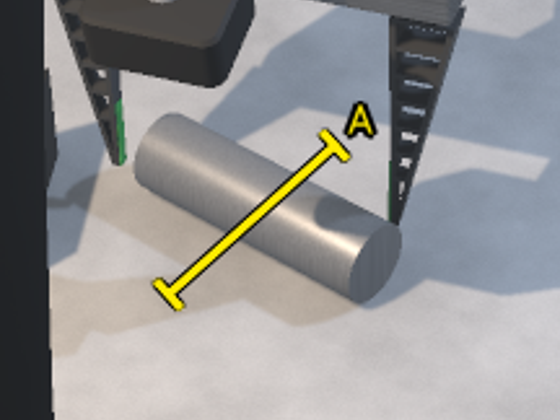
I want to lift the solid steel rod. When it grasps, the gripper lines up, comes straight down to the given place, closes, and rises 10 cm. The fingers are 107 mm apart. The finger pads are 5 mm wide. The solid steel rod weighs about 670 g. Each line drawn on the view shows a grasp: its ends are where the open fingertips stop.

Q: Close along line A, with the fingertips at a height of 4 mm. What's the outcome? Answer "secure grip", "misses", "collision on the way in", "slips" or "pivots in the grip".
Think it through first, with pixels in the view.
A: Open fingertips: (168, 294) and (334, 145)
Way in: clear.
The fingers overlap it by 28 mm from their tips.
Width at the pads: 32 mm
Once gripped, the pads press on it about 5° from head-on.
Weight: about 670 g
Center of mass: (265, 205), 8 mm horizontally from the middle of where it's gripped
The pads can hold that.
Answer: secure grip
